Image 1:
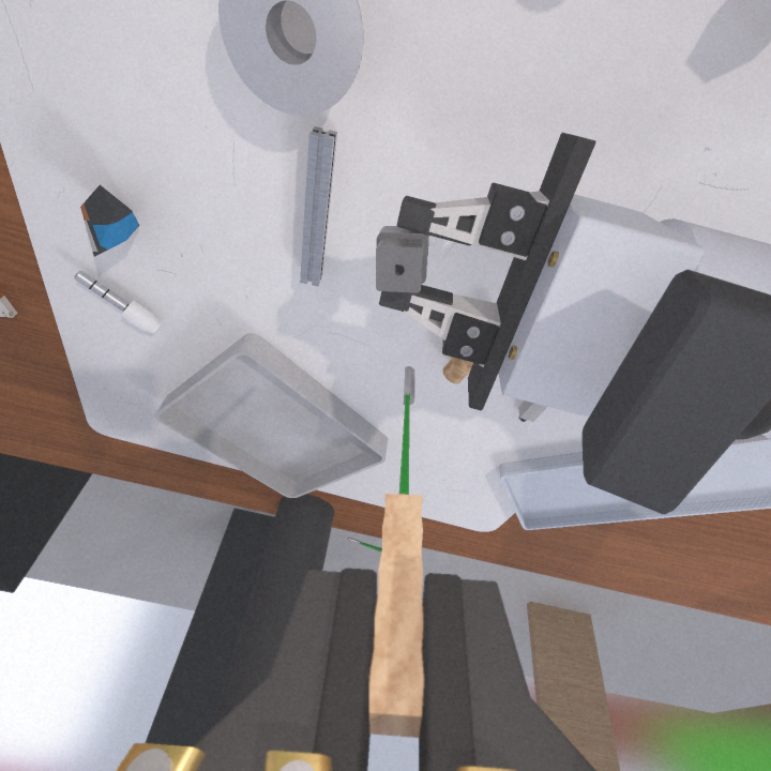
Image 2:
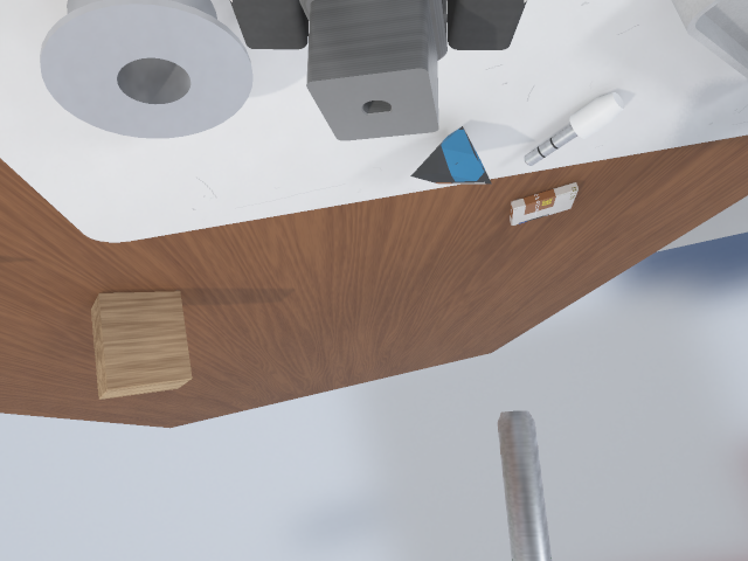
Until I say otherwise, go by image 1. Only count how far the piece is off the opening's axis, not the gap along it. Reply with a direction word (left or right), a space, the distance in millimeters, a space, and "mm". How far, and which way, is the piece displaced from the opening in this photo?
right 9.2 mm

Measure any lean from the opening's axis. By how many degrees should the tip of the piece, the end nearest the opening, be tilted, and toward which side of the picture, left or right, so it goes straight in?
3.4° to the right

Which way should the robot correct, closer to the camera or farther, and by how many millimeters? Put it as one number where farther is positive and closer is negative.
-14.5 mm

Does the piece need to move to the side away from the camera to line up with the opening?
No

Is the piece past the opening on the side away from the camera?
Yes

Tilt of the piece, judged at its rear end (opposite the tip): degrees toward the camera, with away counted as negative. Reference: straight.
-3.0°

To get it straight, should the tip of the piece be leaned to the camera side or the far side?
Lean it 3.0° to the far side.
